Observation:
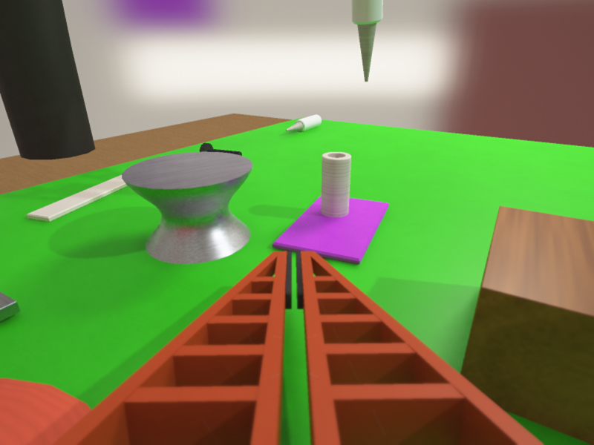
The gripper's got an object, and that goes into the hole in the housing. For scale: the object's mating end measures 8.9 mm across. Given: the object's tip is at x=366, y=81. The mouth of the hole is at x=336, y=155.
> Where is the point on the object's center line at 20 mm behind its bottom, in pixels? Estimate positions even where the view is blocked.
x=366, y=37

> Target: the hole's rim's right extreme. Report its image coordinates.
x=345, y=155

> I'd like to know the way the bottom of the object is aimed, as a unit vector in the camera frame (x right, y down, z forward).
[0.10, 0.81, 0.57]

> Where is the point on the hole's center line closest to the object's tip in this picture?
x=338, y=83

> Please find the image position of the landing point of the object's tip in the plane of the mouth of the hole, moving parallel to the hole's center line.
x=362, y=149

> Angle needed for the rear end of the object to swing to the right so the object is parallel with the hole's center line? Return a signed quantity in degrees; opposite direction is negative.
3

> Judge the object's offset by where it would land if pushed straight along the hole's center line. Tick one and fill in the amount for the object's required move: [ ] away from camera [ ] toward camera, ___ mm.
Toward camera, 14 mm

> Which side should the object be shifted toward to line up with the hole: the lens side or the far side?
the lens side

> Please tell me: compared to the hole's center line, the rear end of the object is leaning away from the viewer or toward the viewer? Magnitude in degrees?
toward, 10°

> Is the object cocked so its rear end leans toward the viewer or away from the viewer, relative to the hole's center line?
toward
